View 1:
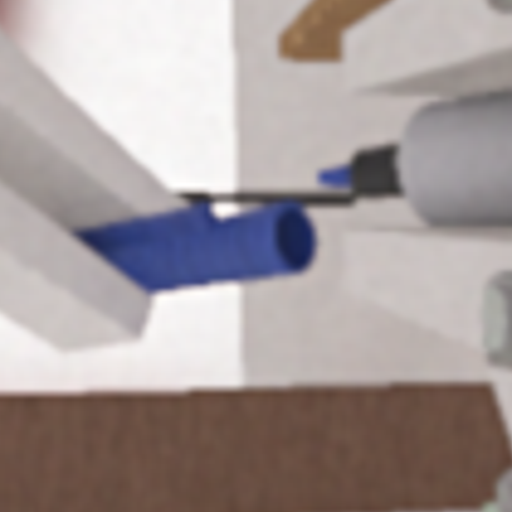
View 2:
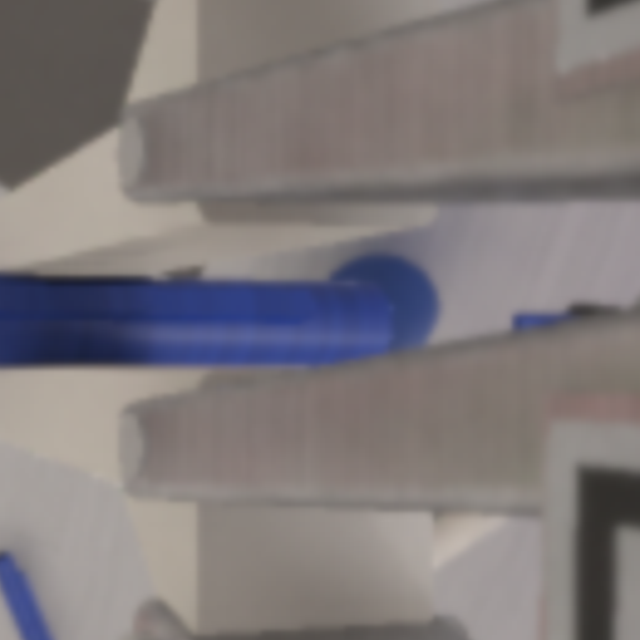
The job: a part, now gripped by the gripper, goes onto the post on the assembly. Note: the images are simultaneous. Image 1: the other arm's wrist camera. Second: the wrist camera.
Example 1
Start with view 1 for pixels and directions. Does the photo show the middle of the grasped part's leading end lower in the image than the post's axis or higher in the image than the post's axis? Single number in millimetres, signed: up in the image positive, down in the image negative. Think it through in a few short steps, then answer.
Leading end at (295, 237), post at (321, 178)
Gap along the axis ≈ 11.5 mm
Pushed straight on, it lands at (362, 233)
Its miss has a component of 58.4 px down in the image
Scale that way ≈ 8.35 px/mm
Offset = 58.4 / 8.35 = 7.0 mm
=> -7.0
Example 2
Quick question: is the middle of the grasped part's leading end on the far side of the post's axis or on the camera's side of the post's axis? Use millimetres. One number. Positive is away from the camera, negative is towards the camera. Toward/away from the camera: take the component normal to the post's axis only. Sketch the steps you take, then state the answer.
View 1: leading end at (295, 237), post at (321, 178)
View 2: leading end at (368, 326), post at (517, 320)
Let g be the gap along the axis, d the offset away from view 1's camera, and s the offset downward in view 1
s ≈ 7.0 mm
In view 1 it looks 4.1 mm out along the axis: 0.72 g - 0.69 d + 0.02 s = 4.1
In view 2 it looks 14.5 mm out along the axis: 0.82 g + 0.51 d + 0.28 s = 14.5
Solving: g = 11.4 mm, d = 6.2 mm
=> +6.2
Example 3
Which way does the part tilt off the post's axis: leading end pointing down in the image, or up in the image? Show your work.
Leading end at (295, 237)
30 mm back along its center line: (135, 265)
If it were straight, that would be at (147, 246)
The difference has a component of 17.8 px down in the image
At about 6.94 px/mm, that's 17.8 / 6.94 = 2.6 mm
Its back end leans asin(2.6 / 30) = 5° that way, so its leading end points up in the image
=> Up
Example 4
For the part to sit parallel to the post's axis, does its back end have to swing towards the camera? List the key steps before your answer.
Leading end at (295, 237)
30 mm back along its center line: (135, 265)
If it were straight, that would be at (147, 246)
The difference has a component of 14.7 px towards the camera
At about 5.51 px/mm, that's 14.7 / 5.51 = 2.7 mm
Its back end leans asin(2.7 / 30) = 5° that way, so its leading end points away from the camera
=> No
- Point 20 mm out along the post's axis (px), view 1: (209, 190)
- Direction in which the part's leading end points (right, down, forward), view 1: [0.73, -0.15, -0.67]
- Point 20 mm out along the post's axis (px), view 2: (344, 294)
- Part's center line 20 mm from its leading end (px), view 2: (199, 323)
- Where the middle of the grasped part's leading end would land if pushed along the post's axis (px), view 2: (461, 340)
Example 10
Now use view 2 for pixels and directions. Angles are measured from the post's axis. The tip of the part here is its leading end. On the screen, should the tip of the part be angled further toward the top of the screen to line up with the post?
No
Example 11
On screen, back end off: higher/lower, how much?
Lower, 7°
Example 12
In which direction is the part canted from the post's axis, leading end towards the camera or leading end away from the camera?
Away
